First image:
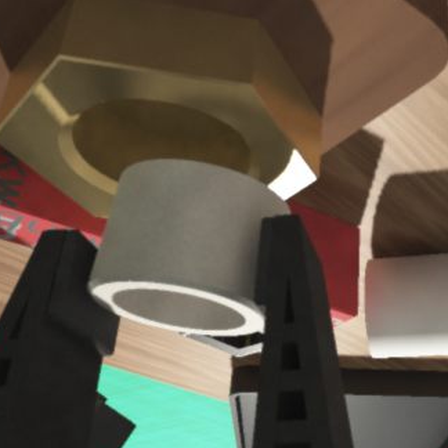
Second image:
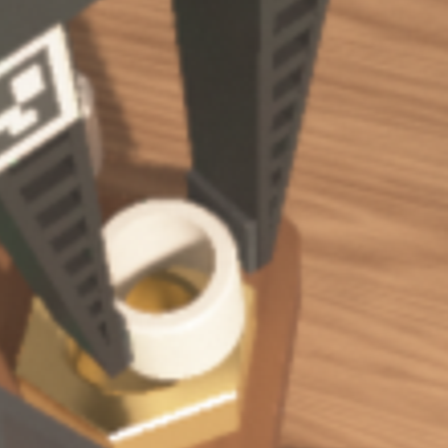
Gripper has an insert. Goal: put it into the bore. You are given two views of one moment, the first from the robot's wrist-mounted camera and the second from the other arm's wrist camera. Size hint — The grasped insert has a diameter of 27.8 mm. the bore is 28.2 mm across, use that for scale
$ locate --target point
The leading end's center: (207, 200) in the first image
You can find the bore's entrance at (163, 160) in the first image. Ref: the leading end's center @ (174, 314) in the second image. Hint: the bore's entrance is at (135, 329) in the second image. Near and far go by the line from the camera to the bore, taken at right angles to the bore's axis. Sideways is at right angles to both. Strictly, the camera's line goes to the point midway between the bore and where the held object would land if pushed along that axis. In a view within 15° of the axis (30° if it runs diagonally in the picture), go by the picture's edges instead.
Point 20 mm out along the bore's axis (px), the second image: (123, 265)

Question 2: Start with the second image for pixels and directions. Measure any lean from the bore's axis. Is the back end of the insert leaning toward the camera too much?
Yes

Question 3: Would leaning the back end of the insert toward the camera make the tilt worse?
Yes

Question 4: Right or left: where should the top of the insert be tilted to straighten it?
right
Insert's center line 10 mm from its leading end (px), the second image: (167, 289)

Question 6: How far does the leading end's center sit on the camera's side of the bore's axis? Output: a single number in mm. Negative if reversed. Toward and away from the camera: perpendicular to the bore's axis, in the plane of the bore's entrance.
1.5

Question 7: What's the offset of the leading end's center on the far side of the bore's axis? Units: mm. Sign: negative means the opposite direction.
-1.5
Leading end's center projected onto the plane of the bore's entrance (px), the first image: (210, 176)
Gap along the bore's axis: 4.9 mm
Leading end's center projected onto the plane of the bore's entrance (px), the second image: (176, 328)
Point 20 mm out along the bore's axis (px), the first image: (143, 268)
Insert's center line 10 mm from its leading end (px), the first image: (193, 254)

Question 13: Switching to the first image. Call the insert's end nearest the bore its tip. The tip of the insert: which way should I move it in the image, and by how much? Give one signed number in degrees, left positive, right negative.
5°

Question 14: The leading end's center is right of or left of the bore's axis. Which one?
Right
